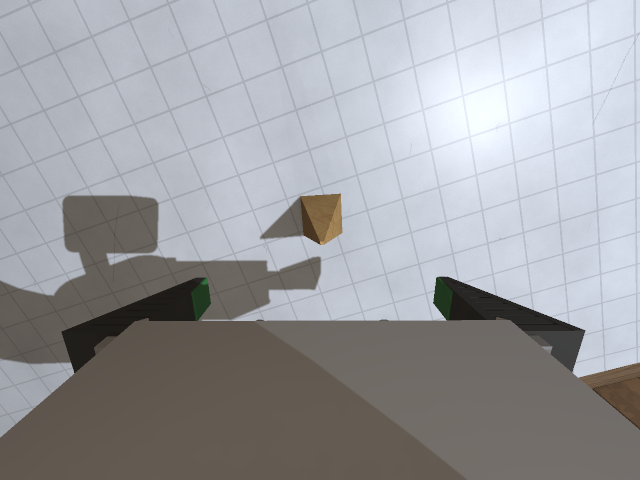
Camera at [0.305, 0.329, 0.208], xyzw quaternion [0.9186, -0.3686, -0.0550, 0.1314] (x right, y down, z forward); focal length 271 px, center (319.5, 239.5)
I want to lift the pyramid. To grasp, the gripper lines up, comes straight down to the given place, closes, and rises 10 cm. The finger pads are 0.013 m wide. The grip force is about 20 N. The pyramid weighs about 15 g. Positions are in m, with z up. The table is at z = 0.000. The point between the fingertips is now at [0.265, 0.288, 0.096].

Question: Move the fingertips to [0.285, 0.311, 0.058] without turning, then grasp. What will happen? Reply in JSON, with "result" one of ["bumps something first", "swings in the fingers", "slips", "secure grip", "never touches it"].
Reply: {"result": "never touches it"}

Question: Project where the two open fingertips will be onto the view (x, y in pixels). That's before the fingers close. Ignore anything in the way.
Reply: [226, 211] and [411, 210]

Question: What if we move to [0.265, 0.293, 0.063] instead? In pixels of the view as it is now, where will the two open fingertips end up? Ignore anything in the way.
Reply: [224, 258] and [406, 258]

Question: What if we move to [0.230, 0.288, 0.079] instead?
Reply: [179, 317] and [368, 317]
